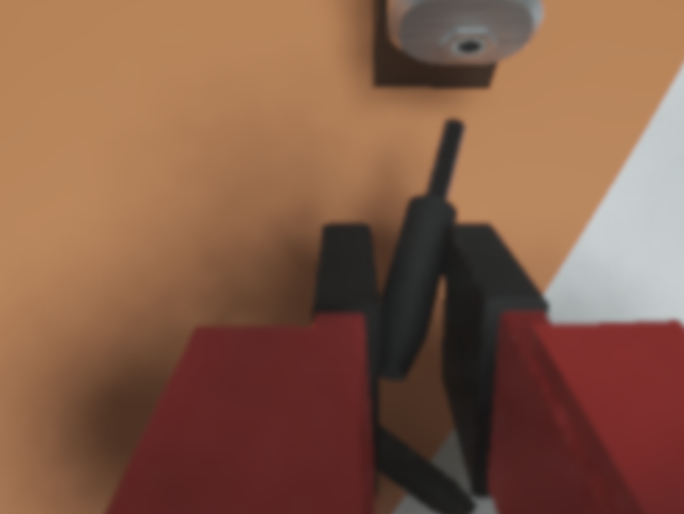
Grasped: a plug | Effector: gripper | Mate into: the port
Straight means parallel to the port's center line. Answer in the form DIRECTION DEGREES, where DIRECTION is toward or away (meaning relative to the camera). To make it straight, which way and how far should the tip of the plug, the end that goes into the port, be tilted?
toward 13
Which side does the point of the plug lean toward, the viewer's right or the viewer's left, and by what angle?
The viewer's right, 13°
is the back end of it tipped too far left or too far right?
left
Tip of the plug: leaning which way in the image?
Right
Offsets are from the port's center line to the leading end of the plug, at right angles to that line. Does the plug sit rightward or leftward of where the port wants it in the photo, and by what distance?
Leftward, 3.2 mm
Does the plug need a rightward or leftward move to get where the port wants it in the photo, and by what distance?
Rightward, 3.2 mm
